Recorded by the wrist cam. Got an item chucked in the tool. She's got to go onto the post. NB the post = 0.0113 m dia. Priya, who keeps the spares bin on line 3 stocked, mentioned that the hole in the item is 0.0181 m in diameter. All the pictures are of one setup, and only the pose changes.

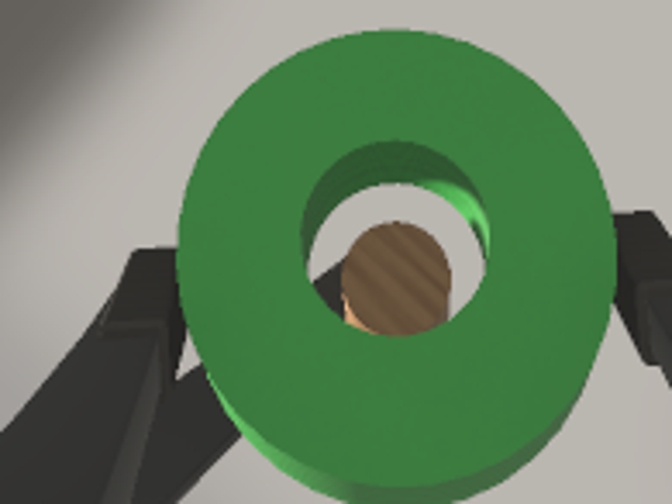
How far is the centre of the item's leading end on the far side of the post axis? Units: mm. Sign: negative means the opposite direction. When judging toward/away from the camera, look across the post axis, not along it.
0
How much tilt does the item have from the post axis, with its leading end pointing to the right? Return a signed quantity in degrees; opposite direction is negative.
0.0
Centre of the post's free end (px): (396, 277)
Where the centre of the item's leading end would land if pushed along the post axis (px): (396, 277)

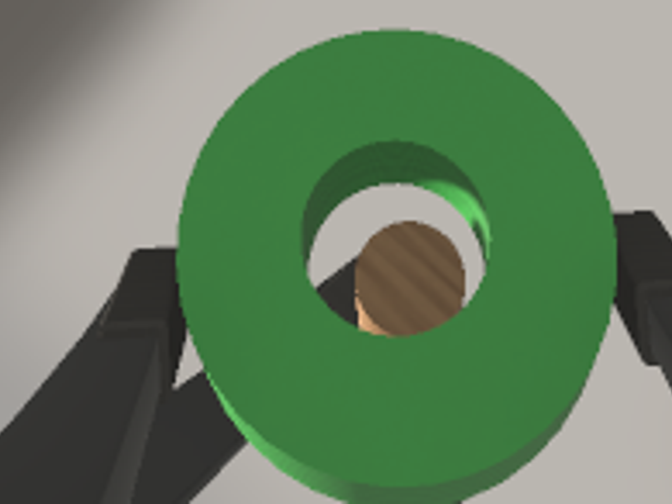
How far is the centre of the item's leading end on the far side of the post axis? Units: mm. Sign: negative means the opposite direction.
0
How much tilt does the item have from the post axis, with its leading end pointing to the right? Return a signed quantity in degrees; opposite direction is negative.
-0.1
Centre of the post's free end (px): (410, 278)
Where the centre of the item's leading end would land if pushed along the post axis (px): (396, 273)

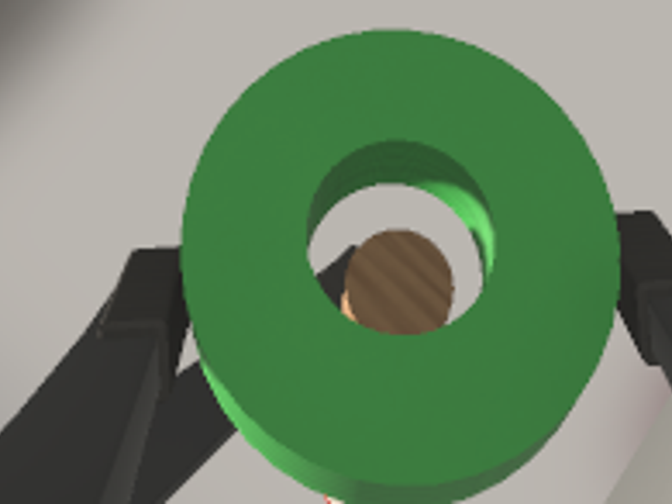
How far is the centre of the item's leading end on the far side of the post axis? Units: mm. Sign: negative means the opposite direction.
0
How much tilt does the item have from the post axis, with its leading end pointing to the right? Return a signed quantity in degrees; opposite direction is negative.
0.1
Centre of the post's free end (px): (399, 285)
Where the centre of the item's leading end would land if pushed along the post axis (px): (392, 281)

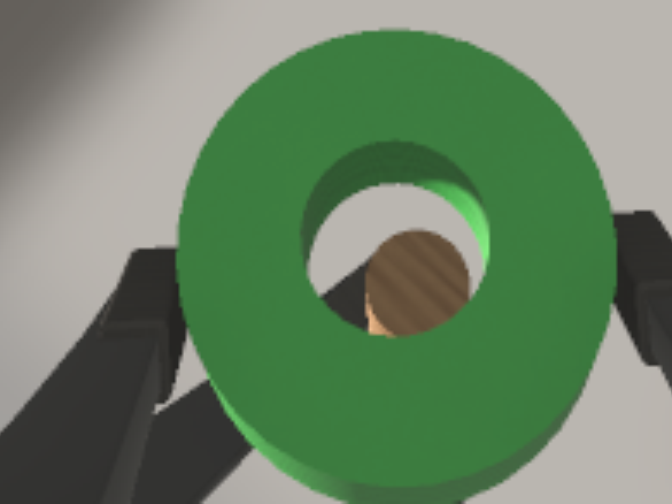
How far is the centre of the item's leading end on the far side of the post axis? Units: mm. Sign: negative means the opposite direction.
-1
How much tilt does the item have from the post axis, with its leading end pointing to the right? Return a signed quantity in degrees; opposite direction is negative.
-0.1
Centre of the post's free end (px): (417, 283)
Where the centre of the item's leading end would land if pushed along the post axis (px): (397, 296)

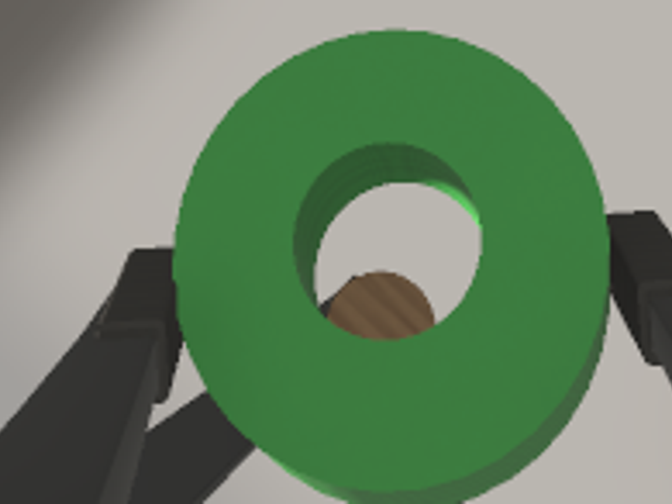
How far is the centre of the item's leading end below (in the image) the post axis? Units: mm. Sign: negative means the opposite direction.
-4
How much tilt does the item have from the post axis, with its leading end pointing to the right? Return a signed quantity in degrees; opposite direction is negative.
6.9
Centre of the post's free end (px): (381, 329)
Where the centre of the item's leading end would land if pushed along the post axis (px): (402, 283)

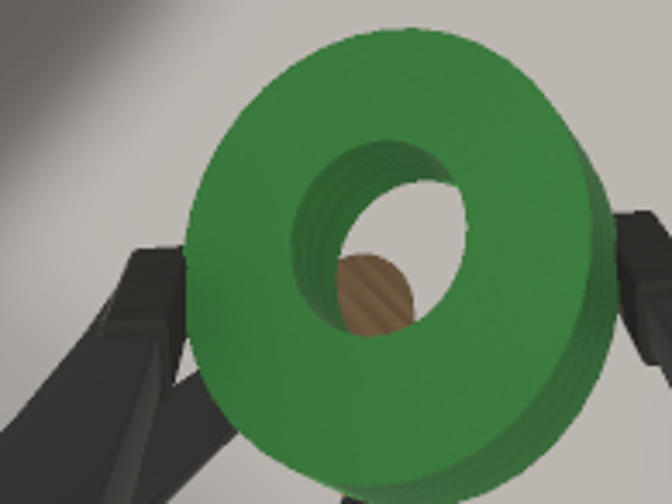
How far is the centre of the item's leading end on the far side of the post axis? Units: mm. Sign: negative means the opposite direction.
0
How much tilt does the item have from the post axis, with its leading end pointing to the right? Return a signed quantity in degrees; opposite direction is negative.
19.7
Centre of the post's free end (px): (362, 307)
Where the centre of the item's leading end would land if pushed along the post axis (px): (418, 306)
